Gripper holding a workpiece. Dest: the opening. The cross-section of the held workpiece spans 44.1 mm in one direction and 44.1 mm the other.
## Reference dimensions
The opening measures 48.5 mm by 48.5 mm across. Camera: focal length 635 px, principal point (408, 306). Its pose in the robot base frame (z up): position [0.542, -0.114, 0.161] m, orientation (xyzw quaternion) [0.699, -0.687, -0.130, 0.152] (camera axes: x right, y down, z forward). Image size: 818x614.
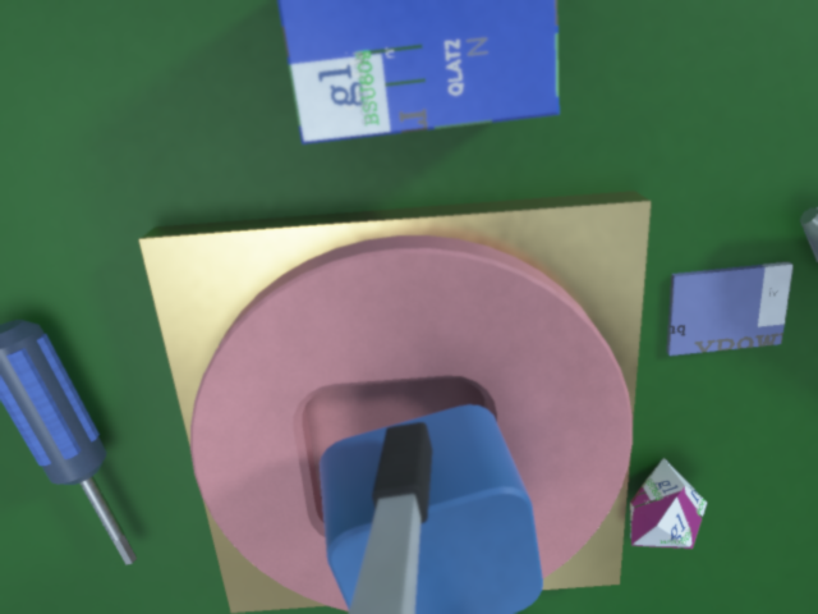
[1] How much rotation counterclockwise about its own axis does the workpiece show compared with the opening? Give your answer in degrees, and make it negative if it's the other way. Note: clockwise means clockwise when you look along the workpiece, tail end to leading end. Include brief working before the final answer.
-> Across its leading end, its midline runs from (338, 505) to (498, 459)
Matched to the opening, that would run from (336, 496) to (499, 468)
So it's rolled about 8° counterclockwise
So: 8

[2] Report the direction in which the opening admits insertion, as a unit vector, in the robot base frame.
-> [0.00, 0.00, -1.00]

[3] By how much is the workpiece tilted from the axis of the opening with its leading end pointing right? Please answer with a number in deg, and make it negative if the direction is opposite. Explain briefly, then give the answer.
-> Leading end at (419, 482)
20 mm back along its center line: (435, 547)
If it were straight, that would be at (422, 539)
The difference has a component of 12.7 px right
At about 4.4 px/mm, that's 12.7 / 4.4 = 2.9 mm
Its tail end leans asin(2.9 / 20) = 8° that way, so its leading end points left
So: -8

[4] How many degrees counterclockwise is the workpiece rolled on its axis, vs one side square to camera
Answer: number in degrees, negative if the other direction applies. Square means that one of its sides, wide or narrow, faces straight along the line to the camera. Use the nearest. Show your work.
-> Across its leading end, its midline runs from (338, 505) to (498, 459)
Square to the camera, that would run from (338, 504) to (498, 460)
So it's rolled about 1° counterclockwise
So: 1

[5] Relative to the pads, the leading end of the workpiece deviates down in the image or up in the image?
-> Up

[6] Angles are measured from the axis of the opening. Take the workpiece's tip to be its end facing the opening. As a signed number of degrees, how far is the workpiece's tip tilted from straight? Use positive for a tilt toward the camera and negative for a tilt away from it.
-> +8°

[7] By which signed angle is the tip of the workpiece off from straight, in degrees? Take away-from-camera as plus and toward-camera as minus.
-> -8°

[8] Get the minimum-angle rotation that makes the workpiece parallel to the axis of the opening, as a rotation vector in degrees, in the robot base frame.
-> [-9, 8, 0]

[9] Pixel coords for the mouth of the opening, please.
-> (399, 465)

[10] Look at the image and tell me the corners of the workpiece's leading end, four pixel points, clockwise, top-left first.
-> (315, 446), (487, 398), (507, 513), (358, 555)

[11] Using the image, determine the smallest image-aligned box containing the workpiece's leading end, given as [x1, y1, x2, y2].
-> [315, 398, 507, 555]

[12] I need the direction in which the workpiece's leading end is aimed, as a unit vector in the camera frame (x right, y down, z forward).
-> [-0.18, -0.51, 0.84]

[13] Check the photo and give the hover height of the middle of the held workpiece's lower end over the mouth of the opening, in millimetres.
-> 7.3

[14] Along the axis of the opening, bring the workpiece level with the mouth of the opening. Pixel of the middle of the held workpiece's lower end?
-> (417, 464)
